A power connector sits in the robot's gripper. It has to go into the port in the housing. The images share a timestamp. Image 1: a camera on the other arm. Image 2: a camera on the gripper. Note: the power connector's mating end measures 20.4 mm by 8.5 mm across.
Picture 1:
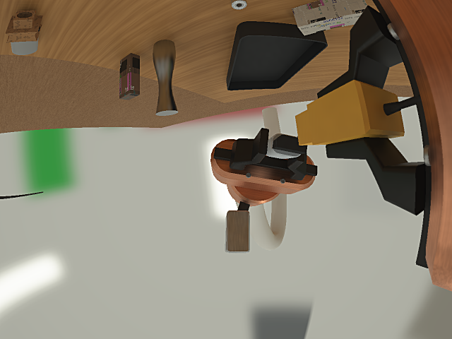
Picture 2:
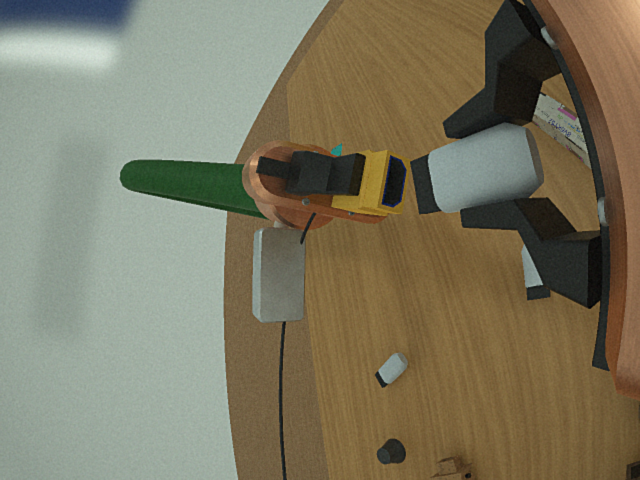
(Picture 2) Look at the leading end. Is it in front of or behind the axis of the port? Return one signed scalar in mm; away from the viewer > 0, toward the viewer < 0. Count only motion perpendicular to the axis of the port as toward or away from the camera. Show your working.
Picture 2: leading end at [421, 187], port at [395, 182]
Picture 1: leading end at [292, 143], port at [317, 130]
Let g be the gap along the axis, d the offset away from picture 2's camera, and s the offset downward in picture 2
s ≈ 2.5 mm
In picture 2 it looks 10.1 mm out along the axis: 0.64 g + 0.77 d - 0.01 s = 10.1
In picture 1 it looks 17.4 mm out along the axis: 0.65 g - 0.38 d + 0.66 s = 17.4
Solving: g = 21.5 mm, d = -4.7 mm
Answer: -4.7
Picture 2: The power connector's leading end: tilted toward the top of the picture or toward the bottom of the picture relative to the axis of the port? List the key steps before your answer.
Leading end at [421, 187]
30 mm back along its center line: [488, 168]
If it were straight, that would be at [487, 188]
The difference has a component of 20.5 px toward the top of the picture
At about 3.22 px/mm, that's 20.5 / 3.22 = 6.4 mm
Its tail end leans asin(6.4 / 30) = 12° that way, so its leading end points toward the bottom of the picture
Answer: Down
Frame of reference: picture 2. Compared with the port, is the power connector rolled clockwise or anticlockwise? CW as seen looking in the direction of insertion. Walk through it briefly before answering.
Across its leading end, its midline runs from [416, 162] to [425, 213]
Matched to the port, that would run from [421, 163] to [421, 213]
So it's rolled about 15° anticlockwise
Answer: Anticlockwise
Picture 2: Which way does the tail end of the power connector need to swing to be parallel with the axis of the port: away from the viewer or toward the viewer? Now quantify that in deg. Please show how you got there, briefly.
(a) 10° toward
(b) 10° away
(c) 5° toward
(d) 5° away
If it were straight, the power connector would be seen about 45° from end-on
It's seen about 50° from end-on
Its tail end leans 50 - 45 = 5° away from the viewer, so its leading end points toward the viewer
Answer: c
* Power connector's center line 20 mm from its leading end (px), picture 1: [283, 146]
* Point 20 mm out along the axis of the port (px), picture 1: [298, 136]
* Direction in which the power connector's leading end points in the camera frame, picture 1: [-0.02, 0.03, -1.00]
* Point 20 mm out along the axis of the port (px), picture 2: [426, 181]
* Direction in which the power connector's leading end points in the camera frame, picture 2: [-0.45, 0.07, 0.89]
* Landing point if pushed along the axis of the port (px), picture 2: [387, 188]
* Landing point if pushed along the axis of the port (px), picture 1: [313, 137]
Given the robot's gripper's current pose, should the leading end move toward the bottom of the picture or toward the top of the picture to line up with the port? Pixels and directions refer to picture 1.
Up
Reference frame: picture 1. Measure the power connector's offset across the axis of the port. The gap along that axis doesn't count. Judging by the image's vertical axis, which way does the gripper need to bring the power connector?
Up
